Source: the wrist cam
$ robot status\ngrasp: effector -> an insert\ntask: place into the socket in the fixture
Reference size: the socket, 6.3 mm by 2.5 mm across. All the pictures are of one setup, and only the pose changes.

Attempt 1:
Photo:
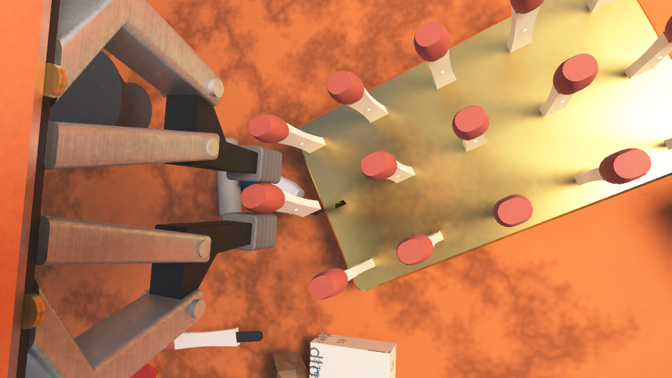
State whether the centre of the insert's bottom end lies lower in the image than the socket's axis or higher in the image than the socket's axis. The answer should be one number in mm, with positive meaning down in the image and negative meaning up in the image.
3
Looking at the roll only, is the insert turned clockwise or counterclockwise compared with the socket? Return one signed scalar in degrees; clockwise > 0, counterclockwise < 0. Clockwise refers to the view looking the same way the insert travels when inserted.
-0.4
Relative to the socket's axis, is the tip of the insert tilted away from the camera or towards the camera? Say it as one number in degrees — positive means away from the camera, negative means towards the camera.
3.4
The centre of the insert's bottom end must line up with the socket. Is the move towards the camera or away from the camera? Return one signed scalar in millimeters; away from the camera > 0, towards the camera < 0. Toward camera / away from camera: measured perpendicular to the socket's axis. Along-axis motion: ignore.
-9
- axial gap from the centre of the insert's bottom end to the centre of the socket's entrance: 2 mm

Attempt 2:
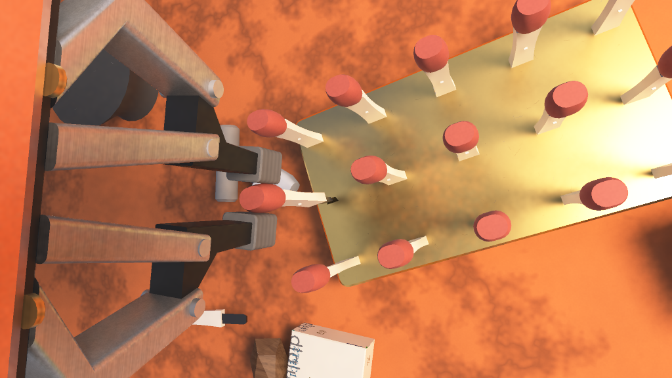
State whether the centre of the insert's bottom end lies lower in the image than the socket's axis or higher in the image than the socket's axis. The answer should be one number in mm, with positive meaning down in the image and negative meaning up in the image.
0
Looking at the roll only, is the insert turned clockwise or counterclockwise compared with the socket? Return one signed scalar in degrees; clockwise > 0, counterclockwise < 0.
0.0
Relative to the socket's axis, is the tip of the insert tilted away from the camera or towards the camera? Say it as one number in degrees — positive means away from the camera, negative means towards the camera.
0.3
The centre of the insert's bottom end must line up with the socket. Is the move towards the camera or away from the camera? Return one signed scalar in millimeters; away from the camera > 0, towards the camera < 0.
0
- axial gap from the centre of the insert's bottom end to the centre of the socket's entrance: 5 mm

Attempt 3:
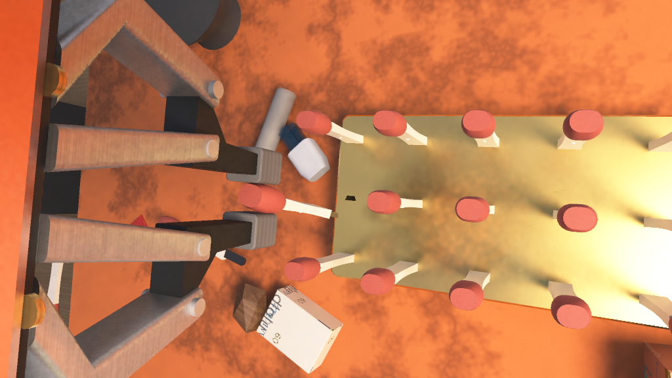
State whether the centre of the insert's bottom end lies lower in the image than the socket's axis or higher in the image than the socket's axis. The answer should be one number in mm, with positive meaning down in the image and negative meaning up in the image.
8
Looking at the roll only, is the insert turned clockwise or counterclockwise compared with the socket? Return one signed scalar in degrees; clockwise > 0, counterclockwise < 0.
10.9
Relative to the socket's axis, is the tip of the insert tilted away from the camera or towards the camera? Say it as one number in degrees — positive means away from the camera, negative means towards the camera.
1.0
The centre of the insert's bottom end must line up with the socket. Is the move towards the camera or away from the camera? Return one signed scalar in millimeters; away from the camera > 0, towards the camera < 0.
2
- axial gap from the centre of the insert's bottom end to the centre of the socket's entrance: 25 mm

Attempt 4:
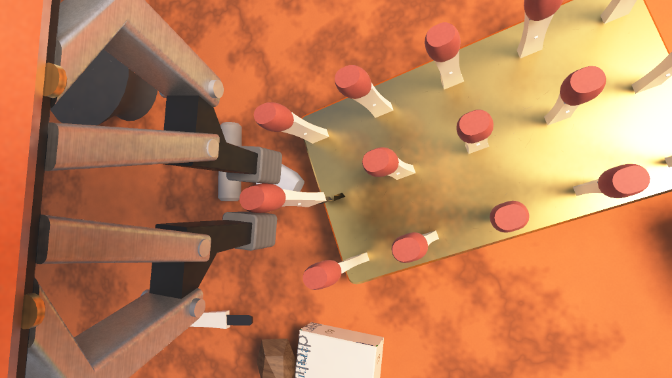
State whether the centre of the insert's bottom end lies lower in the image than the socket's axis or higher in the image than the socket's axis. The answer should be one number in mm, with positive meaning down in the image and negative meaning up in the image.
2
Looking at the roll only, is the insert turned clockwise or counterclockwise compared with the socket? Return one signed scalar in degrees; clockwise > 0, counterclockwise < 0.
0.4
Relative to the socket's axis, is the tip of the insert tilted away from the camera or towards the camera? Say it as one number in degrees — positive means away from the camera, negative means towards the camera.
0.0
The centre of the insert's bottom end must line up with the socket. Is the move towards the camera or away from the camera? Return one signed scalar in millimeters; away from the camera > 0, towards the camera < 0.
-5
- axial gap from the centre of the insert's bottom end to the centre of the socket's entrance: 2 mm

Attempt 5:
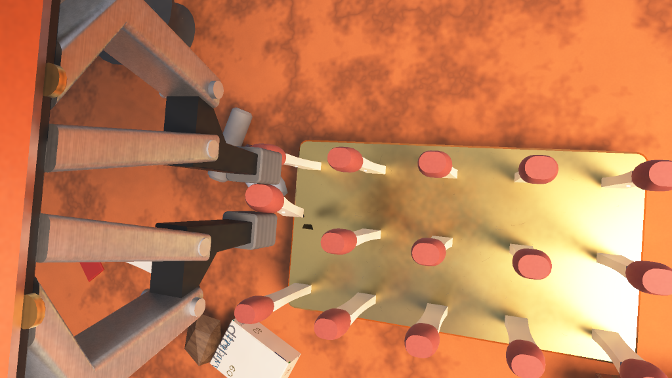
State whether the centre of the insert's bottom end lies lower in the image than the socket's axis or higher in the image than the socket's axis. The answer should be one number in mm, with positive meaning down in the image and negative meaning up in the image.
-6
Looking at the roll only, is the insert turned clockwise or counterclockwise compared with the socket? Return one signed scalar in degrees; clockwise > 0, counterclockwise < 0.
-0.6
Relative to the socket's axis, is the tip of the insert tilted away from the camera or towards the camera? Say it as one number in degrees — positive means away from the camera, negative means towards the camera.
13.6
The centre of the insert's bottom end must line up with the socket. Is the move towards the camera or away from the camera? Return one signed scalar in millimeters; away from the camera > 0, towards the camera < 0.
1
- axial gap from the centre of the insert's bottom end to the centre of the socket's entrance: 12 mm
